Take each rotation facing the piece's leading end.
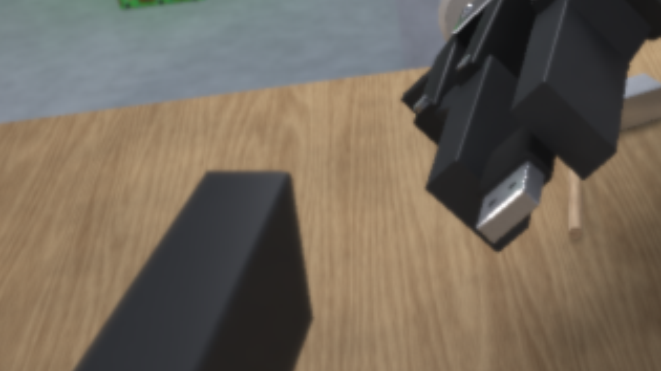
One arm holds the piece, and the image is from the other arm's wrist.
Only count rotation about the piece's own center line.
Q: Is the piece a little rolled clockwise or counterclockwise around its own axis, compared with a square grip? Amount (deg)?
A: clockwise, 0.7 degrees
